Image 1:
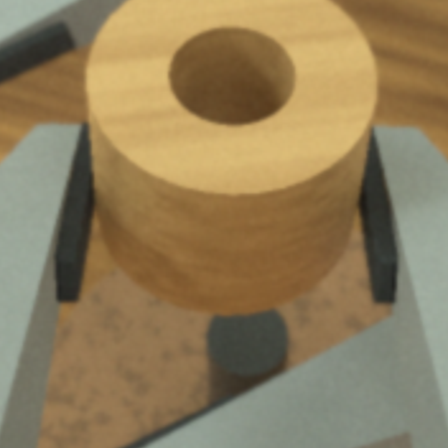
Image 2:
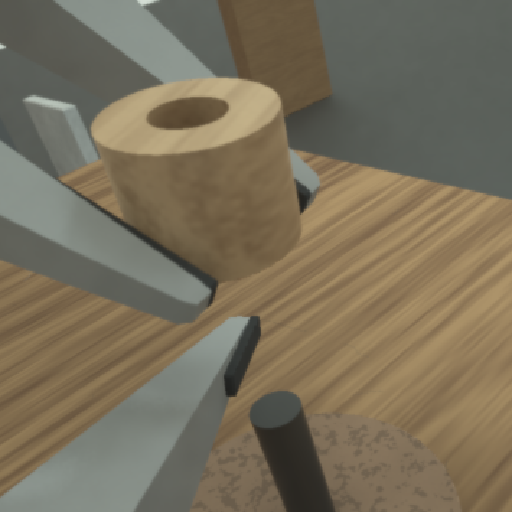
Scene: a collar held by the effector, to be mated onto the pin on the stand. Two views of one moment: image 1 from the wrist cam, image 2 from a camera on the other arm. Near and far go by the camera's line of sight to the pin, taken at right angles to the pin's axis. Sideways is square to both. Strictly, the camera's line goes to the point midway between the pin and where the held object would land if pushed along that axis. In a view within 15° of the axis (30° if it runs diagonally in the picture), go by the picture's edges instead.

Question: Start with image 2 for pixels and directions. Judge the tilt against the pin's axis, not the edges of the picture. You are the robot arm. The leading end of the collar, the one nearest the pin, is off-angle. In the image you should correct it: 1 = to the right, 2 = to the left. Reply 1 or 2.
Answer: 1

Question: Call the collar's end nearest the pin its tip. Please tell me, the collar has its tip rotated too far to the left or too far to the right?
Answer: Too far to the left.

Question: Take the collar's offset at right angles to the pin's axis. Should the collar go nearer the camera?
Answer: Yes

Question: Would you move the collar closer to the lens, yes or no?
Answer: Yes

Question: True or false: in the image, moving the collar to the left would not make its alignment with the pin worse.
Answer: True

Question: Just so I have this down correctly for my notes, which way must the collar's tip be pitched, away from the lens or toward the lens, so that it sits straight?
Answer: Toward

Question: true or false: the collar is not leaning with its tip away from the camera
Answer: false
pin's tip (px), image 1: (247, 336)
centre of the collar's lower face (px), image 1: (226, 204)
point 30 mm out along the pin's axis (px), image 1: (252, 225)
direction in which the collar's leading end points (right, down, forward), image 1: [-0.04, 0.57, 0.82]
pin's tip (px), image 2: (275, 409)
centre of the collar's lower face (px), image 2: (221, 237)
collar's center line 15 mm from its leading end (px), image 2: (198, 151)
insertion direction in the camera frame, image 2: [0.13, 0.77, 0.62]
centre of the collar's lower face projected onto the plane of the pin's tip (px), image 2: (277, 398)
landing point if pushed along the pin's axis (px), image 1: (225, 344)

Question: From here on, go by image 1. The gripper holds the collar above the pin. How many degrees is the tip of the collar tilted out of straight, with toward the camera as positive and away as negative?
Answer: +6°

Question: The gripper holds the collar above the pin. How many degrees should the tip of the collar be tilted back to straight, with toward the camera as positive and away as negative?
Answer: -6°
